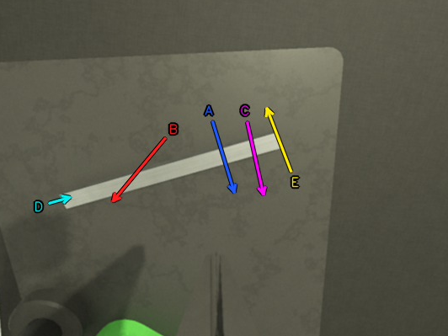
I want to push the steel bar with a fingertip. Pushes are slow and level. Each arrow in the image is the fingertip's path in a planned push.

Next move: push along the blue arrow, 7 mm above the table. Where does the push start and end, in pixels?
From (212, 121) to (234, 191)

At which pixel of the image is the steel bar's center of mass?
(168, 169)

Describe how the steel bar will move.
It slides, and turns clockwise by about 25° (seen from above).
